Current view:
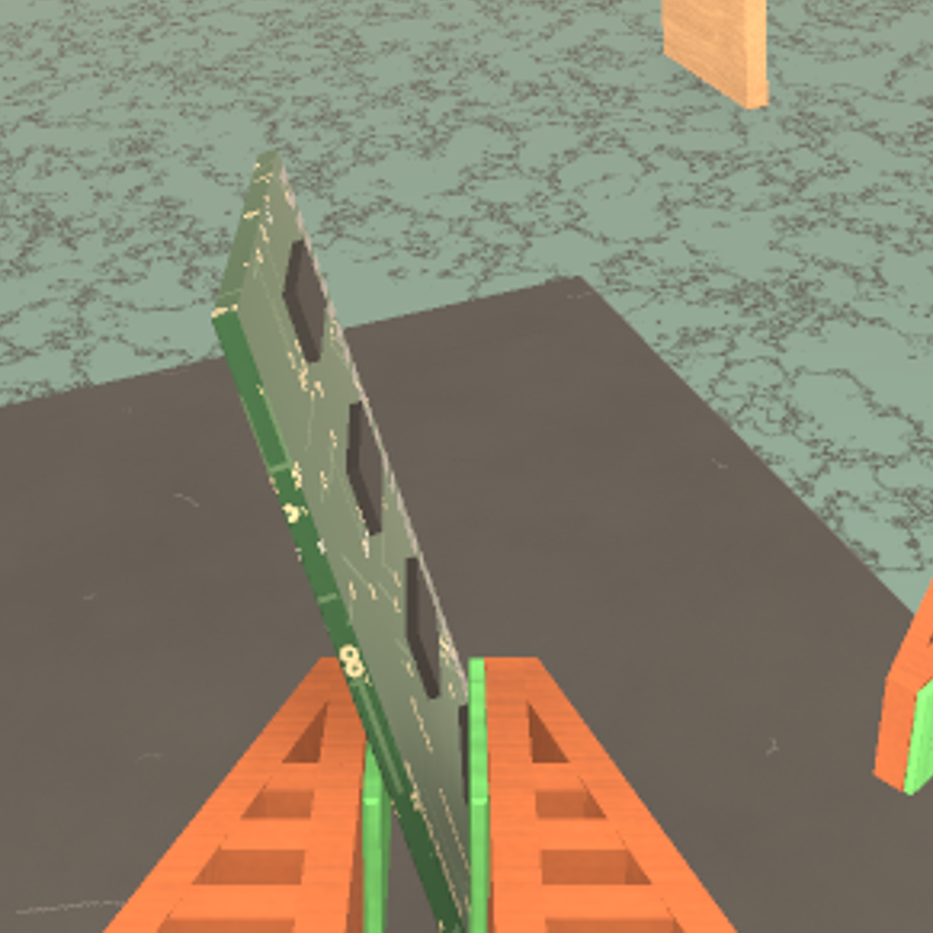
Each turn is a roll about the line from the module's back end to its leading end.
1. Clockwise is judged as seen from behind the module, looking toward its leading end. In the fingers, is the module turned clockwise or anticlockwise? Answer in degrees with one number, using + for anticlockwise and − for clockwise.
+18
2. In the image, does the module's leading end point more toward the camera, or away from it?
away
